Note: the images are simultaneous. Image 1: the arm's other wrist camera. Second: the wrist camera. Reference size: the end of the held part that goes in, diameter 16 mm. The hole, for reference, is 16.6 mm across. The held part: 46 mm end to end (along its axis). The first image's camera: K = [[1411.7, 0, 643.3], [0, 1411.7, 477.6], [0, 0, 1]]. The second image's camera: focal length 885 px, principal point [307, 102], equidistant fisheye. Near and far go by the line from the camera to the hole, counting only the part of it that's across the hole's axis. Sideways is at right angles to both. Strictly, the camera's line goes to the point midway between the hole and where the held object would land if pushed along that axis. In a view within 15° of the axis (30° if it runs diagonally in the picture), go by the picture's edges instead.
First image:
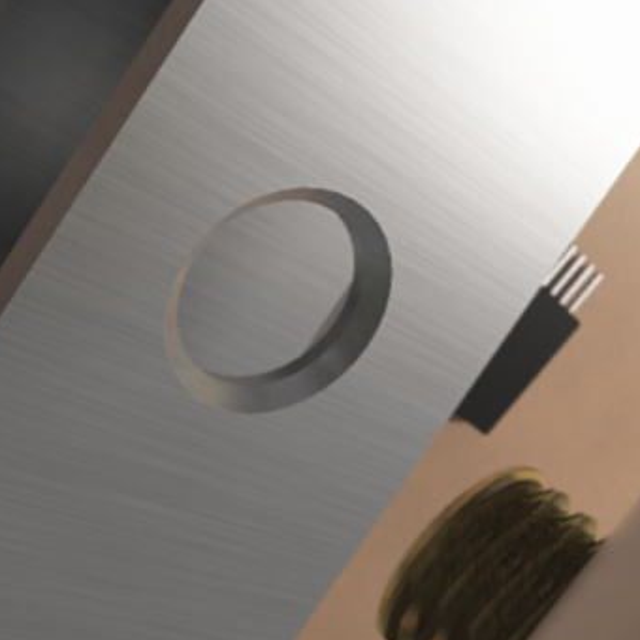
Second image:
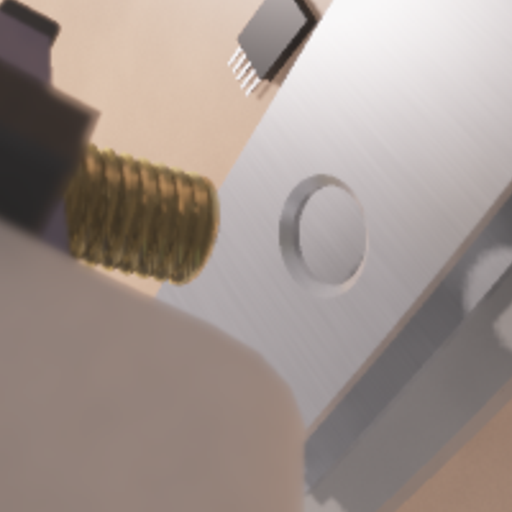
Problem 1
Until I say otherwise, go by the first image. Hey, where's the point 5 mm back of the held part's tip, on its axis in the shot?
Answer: [508, 597]
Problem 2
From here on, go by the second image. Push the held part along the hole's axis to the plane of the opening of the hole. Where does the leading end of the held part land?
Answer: [337, 223]
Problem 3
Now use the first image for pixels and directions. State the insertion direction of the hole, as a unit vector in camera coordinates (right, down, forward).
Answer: [-0.64, -0.54, 0.55]
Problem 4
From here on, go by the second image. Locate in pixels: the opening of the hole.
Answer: [321, 236]
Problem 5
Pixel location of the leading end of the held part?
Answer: [192, 230]
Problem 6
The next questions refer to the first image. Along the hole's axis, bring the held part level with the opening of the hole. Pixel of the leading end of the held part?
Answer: [246, 342]
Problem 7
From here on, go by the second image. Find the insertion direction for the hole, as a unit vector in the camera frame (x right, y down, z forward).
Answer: [0.70, 0.06, 0.71]
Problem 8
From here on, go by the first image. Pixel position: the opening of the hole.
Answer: [283, 304]
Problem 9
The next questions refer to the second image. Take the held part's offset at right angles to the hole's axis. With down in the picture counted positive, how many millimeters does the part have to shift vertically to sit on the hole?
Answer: 2 mm
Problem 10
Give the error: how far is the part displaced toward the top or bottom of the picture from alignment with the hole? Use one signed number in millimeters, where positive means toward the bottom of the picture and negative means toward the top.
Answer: -2 mm
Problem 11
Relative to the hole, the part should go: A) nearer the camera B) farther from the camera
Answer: B
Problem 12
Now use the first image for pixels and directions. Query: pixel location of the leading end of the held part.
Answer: [456, 550]
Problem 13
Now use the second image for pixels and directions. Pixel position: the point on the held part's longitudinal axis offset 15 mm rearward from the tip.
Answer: [93, 206]
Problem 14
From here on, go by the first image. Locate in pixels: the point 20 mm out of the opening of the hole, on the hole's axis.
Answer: [423, 435]
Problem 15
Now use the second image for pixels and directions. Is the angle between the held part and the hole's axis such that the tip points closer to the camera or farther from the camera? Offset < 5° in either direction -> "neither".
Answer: closer
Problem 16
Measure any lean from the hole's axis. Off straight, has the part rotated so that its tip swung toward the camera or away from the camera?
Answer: Toward the camera
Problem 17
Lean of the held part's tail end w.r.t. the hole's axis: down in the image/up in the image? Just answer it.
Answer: up
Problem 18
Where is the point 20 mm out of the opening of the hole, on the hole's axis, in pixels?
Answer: [227, 242]
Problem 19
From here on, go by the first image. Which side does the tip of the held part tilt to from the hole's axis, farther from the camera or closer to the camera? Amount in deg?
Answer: closer, 17°
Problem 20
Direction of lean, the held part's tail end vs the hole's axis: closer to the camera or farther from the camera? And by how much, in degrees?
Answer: farther, 17°
